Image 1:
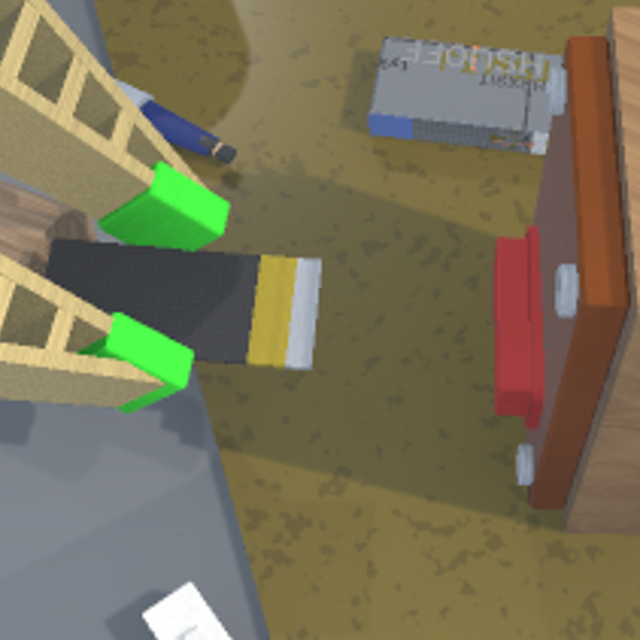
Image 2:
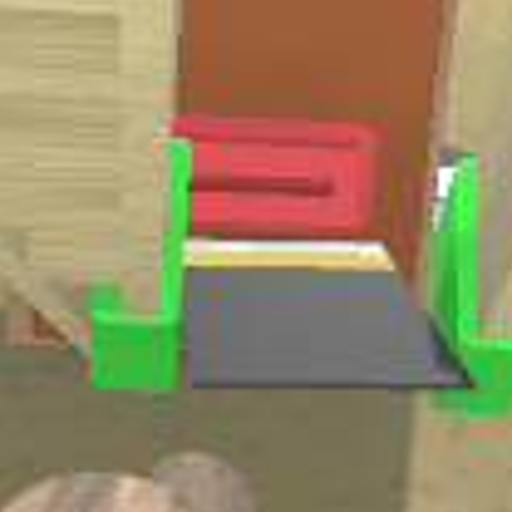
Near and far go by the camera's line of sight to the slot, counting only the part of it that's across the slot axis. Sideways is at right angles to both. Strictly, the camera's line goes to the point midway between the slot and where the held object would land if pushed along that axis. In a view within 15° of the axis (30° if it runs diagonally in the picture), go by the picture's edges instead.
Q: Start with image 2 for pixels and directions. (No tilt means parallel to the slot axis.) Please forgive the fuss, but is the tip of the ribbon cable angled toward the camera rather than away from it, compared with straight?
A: No
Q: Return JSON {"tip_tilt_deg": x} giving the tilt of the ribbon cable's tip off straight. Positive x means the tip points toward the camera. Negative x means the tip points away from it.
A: {"tip_tilt_deg": -4}
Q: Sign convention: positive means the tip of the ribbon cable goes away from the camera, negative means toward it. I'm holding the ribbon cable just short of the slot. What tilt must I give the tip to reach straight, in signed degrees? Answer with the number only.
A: -4
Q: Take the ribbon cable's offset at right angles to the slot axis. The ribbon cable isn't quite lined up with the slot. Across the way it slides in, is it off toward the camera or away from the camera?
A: toward
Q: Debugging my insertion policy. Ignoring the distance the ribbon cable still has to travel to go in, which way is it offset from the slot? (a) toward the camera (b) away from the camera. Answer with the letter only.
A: a
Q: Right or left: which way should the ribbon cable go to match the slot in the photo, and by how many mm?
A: Left, 0.9 mm
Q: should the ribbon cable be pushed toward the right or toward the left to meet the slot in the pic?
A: toward the left
